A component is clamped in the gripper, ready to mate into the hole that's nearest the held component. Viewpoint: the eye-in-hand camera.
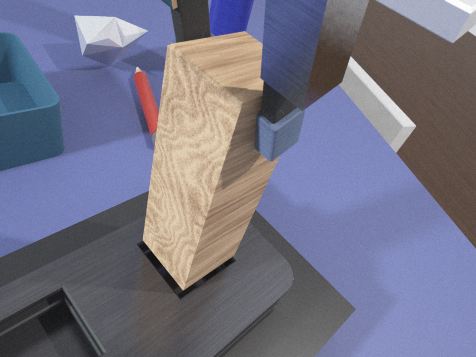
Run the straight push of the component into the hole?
Yes. It's lined up and straight, so slide it straight in.
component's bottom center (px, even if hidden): [189, 248]
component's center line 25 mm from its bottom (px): [196, 223]
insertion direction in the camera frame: [-0.25, 0.67, 0.69]
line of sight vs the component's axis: 34°
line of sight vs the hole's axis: 33°
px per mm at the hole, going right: 1.7
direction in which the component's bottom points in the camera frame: [-0.25, 0.68, 0.69]
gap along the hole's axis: 3.5 mm
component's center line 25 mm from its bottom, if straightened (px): [196, 223]
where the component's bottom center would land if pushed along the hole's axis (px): [188, 251]
